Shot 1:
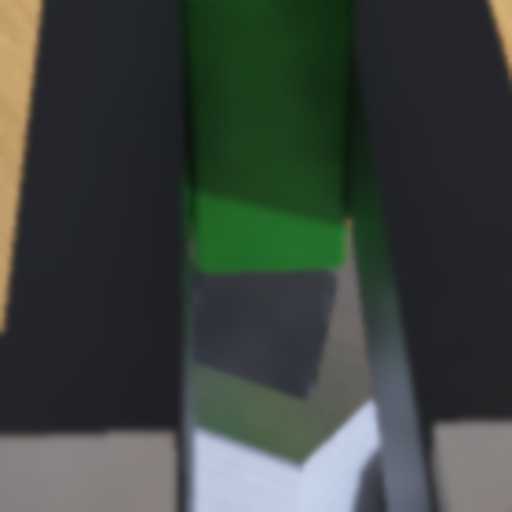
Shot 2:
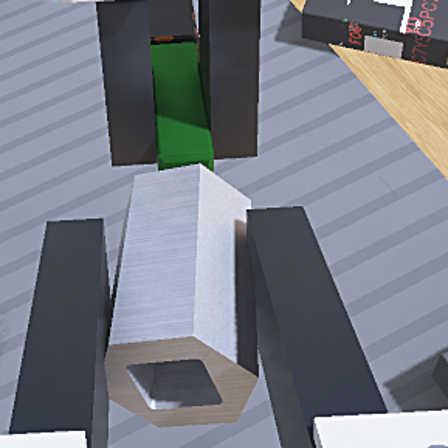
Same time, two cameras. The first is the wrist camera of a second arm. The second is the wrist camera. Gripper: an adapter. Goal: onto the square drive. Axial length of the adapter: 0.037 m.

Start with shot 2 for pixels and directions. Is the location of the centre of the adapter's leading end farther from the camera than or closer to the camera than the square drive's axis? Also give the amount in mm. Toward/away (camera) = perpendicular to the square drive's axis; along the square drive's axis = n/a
closer, 3 mm
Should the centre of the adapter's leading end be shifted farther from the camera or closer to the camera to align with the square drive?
farther
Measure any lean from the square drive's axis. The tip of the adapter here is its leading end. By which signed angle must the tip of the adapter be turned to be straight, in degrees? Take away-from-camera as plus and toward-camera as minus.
-10°
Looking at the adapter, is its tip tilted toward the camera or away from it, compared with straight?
away
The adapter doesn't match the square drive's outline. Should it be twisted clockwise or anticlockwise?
clockwise
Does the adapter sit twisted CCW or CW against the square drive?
It sits twisted 17° CCW.
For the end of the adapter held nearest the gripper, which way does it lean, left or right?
left
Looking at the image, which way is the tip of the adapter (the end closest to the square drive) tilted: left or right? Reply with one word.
right
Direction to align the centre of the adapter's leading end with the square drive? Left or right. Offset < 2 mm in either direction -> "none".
none
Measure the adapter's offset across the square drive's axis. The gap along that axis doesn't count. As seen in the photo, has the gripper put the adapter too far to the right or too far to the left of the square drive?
It has put it too far to the left.
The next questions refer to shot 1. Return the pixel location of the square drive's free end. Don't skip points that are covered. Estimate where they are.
(266, 206)
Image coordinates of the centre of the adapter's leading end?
(254, 311)
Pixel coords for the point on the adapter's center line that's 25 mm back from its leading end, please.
(220, 498)
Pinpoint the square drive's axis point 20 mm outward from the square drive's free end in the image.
(268, 330)
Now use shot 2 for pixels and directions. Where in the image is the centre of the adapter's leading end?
(185, 209)
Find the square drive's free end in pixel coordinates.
(186, 174)
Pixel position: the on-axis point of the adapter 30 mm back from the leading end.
(177, 345)
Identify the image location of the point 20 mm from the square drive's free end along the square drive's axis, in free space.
(196, 258)
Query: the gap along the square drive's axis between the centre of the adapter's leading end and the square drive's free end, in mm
11 mm
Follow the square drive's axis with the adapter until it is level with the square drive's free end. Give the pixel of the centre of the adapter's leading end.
(180, 166)
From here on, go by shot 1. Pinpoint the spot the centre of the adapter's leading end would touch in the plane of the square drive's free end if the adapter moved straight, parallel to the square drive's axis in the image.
(253, 242)
